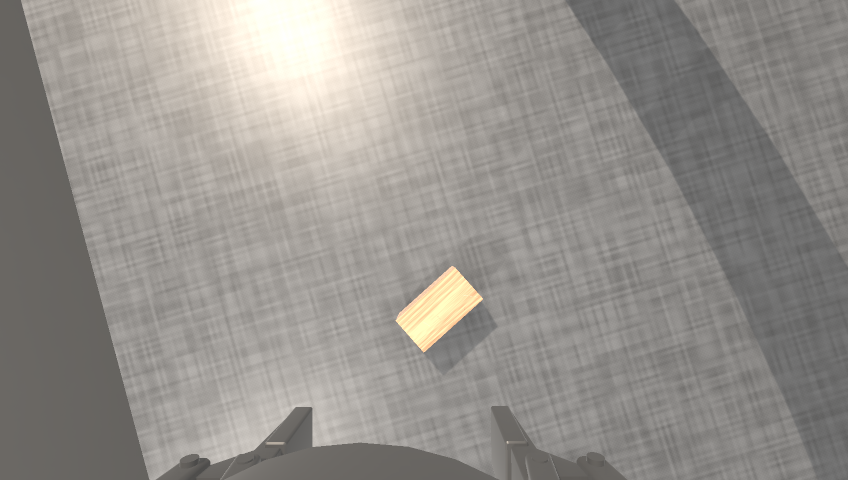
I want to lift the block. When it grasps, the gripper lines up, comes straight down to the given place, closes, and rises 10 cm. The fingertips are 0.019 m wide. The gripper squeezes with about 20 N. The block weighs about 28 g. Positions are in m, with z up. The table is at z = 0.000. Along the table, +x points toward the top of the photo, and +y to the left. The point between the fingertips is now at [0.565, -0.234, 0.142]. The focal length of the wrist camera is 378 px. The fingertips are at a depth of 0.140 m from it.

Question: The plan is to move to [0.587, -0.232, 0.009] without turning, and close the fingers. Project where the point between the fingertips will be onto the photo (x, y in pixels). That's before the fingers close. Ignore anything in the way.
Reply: [411, 314]

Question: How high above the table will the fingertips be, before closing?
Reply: 0.009 m

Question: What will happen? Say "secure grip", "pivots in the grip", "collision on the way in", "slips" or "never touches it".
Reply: collision on the way in

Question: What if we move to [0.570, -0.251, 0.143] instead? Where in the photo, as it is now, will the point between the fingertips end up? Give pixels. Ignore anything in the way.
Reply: [448, 423]

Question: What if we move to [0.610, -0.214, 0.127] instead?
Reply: [355, 308]

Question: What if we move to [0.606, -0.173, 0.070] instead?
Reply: [302, 300]

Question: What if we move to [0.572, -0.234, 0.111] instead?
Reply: [406, 386]

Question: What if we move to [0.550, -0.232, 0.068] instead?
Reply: [406, 398]

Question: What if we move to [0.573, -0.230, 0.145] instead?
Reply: [391, 418]
